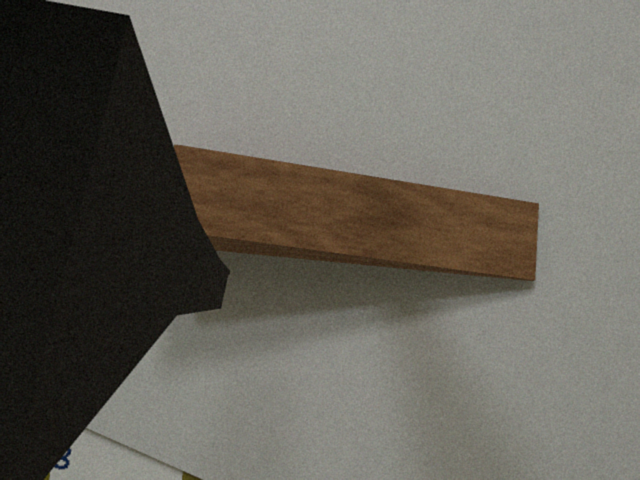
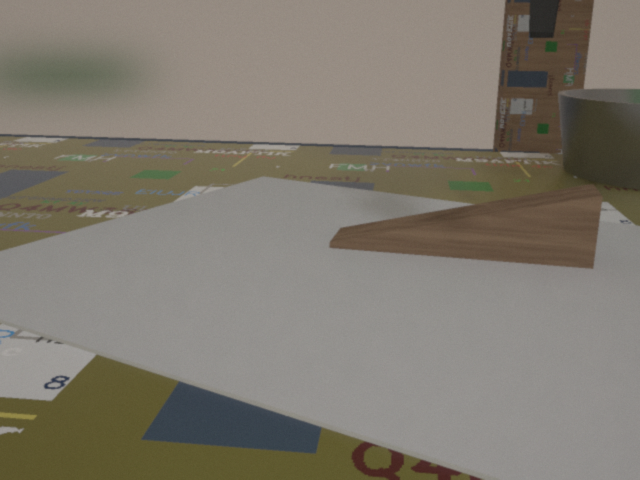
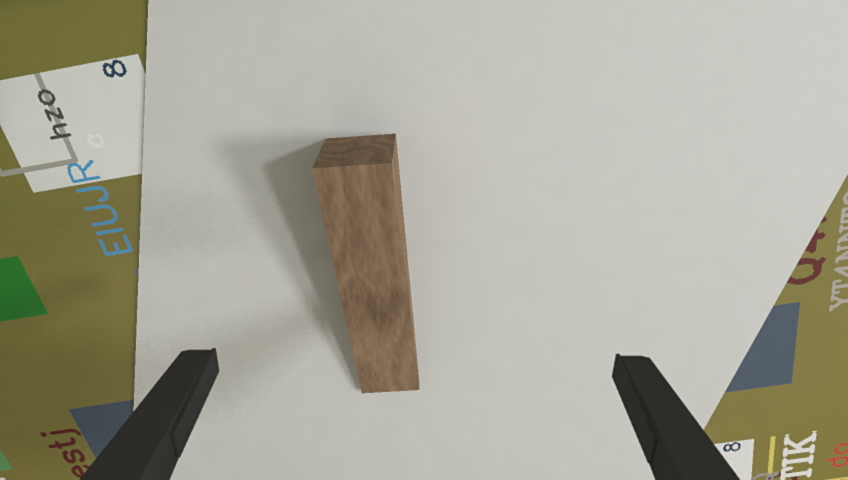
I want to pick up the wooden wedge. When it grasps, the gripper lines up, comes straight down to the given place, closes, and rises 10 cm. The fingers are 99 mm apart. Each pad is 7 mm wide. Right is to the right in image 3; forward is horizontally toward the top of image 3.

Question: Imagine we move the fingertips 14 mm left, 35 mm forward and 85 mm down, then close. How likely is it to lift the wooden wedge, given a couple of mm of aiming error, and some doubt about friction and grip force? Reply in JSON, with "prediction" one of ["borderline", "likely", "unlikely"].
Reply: {"prediction": "unlikely"}

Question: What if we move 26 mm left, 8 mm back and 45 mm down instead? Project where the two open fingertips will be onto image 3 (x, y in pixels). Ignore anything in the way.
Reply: (180, 291) and (490, 296)

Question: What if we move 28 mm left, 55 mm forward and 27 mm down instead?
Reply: (104, 112) and (500, 119)

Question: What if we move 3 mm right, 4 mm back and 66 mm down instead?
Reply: (284, 251) and (569, 256)

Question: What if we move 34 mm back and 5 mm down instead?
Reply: (240, 445) and (592, 450)
